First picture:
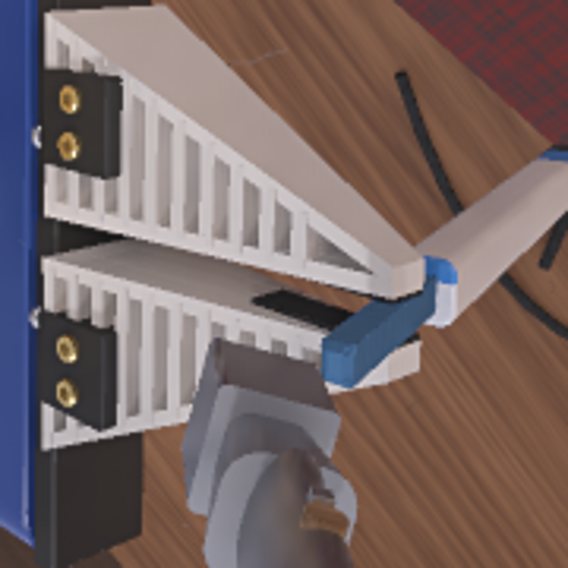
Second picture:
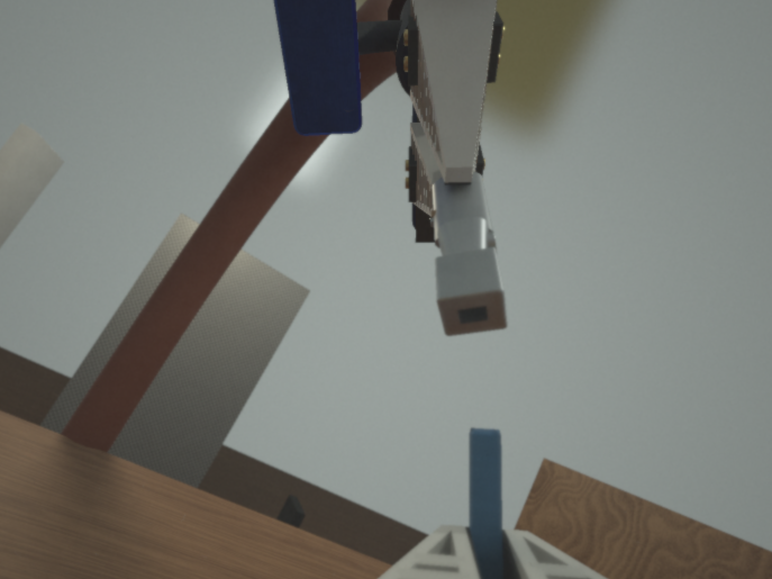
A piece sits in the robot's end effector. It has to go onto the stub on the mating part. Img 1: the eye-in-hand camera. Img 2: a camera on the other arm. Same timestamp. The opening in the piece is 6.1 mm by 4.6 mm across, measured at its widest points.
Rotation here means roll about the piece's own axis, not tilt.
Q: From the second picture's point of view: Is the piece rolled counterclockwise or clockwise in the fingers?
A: Counterclockwise
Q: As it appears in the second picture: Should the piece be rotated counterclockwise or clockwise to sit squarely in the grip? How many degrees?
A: 13° clockwise
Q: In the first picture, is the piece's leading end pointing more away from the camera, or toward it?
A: Away
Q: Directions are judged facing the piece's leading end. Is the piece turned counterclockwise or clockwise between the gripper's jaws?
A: Counterclockwise
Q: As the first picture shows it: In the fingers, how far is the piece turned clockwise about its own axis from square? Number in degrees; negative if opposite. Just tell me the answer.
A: +13
